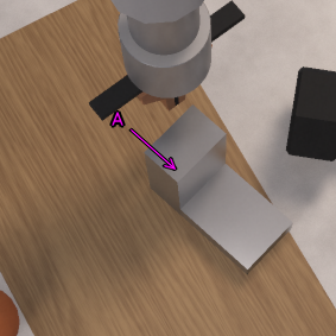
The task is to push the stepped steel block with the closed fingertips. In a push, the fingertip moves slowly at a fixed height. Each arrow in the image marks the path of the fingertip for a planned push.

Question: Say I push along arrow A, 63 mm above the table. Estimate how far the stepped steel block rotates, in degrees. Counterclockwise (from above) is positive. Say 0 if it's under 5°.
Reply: 10
